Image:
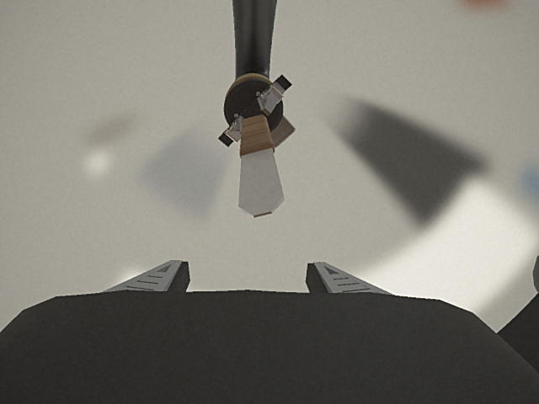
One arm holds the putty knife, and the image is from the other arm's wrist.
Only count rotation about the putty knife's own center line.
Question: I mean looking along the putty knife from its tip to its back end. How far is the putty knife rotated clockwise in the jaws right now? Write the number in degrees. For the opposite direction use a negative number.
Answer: 31
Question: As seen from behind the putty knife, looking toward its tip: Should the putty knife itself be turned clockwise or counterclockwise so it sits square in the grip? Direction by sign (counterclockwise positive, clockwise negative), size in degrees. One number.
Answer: -31
